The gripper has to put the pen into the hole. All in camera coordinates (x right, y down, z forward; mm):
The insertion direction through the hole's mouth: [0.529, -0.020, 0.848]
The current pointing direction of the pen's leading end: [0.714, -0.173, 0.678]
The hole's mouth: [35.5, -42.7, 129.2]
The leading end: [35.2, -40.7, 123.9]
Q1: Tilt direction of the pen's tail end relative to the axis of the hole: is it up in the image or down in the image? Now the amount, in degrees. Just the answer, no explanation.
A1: 9° down

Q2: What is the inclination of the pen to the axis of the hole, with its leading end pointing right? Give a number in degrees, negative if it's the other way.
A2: 14

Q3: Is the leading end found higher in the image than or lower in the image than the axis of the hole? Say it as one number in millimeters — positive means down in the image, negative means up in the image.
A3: 2

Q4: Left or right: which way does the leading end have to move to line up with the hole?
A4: left
